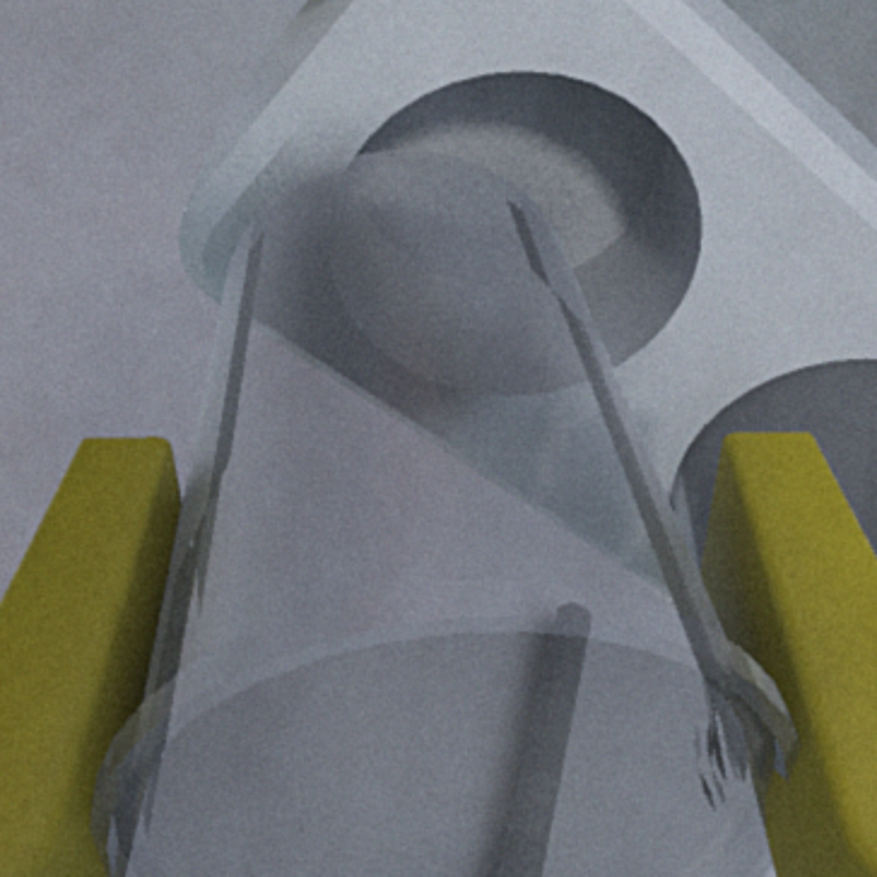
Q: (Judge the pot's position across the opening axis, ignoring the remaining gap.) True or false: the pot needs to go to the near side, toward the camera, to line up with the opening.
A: True
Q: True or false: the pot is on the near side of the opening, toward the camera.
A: False
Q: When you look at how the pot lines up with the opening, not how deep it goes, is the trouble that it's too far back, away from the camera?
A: Yes
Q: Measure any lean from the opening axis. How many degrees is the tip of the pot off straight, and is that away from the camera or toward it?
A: 3°, toward the camera
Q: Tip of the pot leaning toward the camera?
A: Yes
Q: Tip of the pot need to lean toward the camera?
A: No
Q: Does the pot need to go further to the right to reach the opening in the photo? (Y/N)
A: Y
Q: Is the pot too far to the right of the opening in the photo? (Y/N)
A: N
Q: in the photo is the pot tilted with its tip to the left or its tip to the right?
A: left
